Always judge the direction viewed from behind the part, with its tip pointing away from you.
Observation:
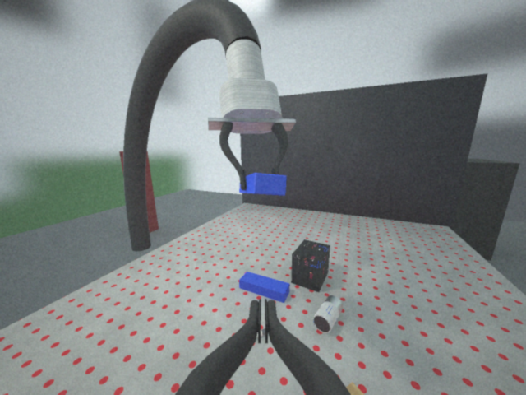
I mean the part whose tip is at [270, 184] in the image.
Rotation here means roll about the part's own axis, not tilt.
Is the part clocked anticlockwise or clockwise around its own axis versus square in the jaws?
Anticlockwise

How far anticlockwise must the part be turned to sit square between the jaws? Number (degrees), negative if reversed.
-8
